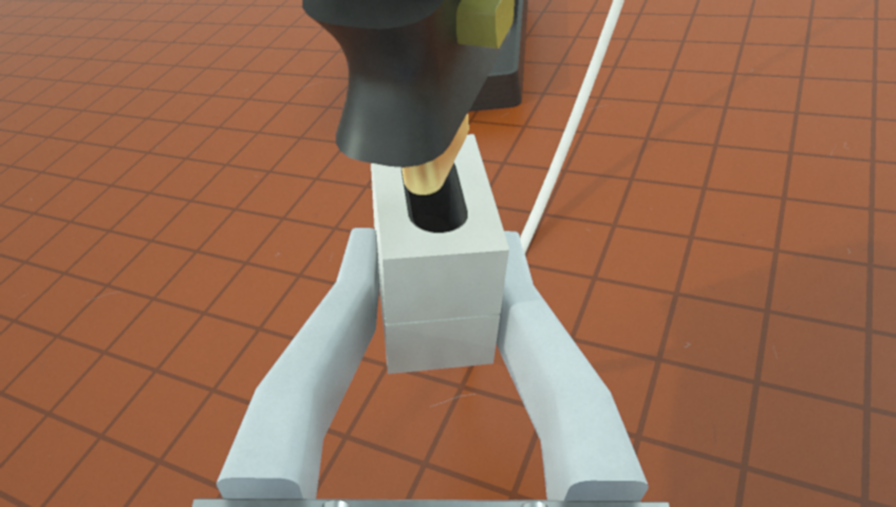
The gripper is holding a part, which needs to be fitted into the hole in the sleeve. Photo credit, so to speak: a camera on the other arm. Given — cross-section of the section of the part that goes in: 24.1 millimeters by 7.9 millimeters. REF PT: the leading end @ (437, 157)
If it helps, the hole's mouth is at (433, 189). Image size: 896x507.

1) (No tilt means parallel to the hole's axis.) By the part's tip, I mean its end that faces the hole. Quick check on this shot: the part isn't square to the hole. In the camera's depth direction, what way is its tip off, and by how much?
Away from the camera, 4.3°
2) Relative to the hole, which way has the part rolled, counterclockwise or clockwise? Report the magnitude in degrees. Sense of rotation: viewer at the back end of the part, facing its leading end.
28.0 degrees clockwise
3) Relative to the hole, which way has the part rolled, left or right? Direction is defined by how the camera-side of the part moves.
Left
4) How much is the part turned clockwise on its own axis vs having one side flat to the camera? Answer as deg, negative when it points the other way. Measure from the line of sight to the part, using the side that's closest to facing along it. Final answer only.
23.8
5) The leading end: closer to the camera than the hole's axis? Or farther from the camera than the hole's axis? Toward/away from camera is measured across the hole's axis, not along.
Closer
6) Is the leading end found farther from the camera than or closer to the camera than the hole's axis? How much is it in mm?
4 mm closer
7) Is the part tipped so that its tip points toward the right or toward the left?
Its tip points toward the right.
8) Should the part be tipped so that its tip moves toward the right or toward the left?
Its tip should move toward the left.
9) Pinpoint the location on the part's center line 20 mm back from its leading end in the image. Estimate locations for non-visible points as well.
(429, 74)
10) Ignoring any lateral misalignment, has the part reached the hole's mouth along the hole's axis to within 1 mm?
No
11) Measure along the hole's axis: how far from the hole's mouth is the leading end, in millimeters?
12 mm
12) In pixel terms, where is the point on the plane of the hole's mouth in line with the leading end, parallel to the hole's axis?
(436, 202)
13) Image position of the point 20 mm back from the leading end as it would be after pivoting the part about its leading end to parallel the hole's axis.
(440, 70)
